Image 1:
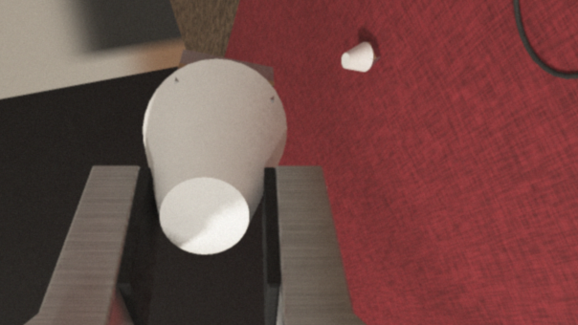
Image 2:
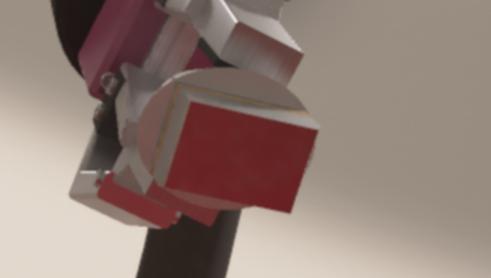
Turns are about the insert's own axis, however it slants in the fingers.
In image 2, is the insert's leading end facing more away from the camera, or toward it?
toward
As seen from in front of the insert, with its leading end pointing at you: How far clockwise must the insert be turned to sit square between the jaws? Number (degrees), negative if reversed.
11.7
